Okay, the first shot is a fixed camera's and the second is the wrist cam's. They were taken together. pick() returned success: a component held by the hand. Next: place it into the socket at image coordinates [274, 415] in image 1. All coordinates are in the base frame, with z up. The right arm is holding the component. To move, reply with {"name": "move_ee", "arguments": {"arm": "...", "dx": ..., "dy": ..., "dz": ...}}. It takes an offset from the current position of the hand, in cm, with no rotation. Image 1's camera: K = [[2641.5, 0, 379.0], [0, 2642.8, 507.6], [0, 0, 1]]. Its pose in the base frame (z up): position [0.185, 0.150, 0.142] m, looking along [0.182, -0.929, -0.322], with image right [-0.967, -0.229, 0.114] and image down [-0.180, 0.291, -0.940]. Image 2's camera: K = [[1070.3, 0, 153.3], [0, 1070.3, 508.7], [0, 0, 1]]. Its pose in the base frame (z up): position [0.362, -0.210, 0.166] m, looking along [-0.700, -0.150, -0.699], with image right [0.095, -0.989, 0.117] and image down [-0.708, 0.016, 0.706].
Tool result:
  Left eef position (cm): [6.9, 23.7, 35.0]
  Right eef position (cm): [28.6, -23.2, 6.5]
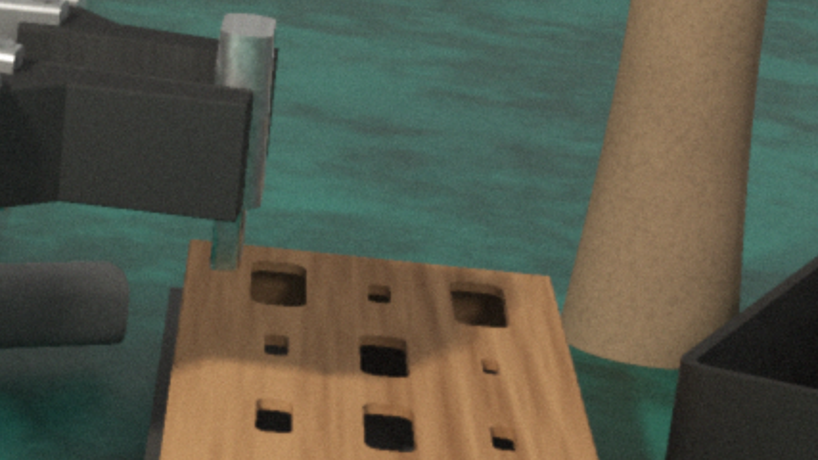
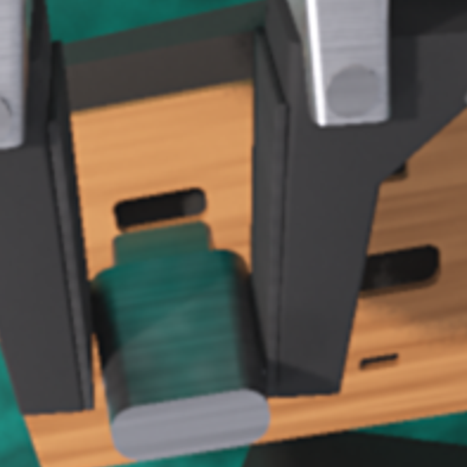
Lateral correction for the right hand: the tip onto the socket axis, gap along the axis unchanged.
{"name": "move_ee", "arguments": {"arm": "right", "dx": -1.0, "dy": -0.2, "dz": 0.0}}
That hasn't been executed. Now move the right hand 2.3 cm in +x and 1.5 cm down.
{"name": "move_ee", "arguments": {"arm": "right", "dx": 2.3, "dy": 0.0, "dz": -1.5}}
